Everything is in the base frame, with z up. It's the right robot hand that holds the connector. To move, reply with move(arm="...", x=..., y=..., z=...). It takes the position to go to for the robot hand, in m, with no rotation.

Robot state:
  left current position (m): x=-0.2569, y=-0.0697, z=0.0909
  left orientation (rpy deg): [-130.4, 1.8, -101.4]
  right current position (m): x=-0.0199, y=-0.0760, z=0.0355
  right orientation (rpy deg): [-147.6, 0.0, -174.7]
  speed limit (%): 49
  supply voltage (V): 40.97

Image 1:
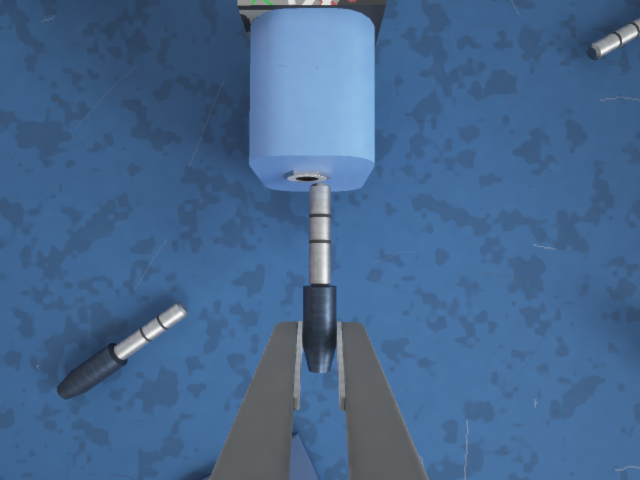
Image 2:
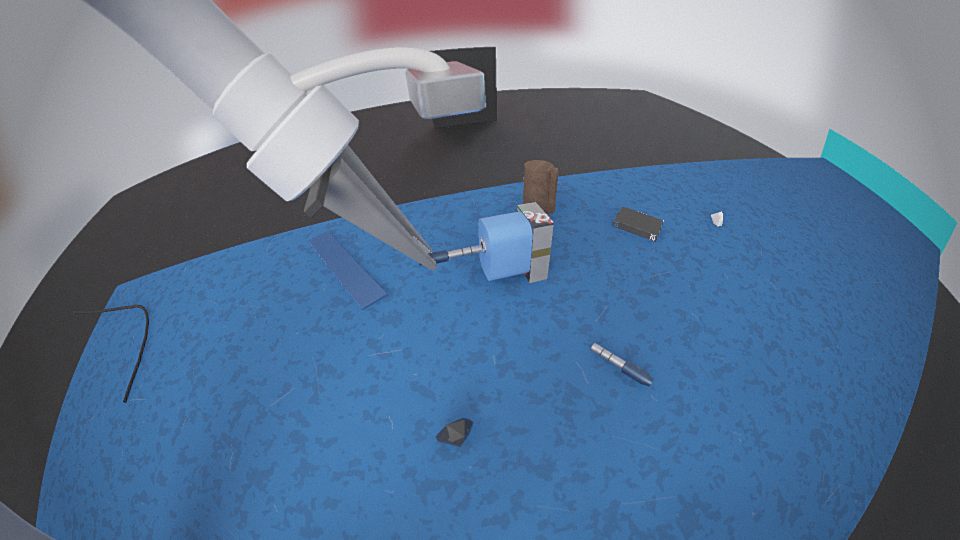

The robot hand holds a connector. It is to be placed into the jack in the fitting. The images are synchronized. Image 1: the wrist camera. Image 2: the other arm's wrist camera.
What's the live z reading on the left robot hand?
0.0909
